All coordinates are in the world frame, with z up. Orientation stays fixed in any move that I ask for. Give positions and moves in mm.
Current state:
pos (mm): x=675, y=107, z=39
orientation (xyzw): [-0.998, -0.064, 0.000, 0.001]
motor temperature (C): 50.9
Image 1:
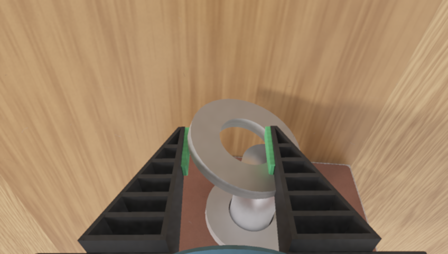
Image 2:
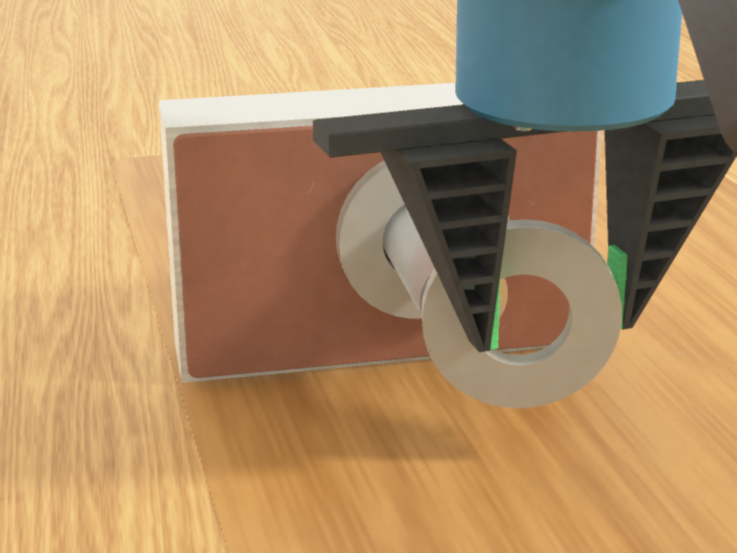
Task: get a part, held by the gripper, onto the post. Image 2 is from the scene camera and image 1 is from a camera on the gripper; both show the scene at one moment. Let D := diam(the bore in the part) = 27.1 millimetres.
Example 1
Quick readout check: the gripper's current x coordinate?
675
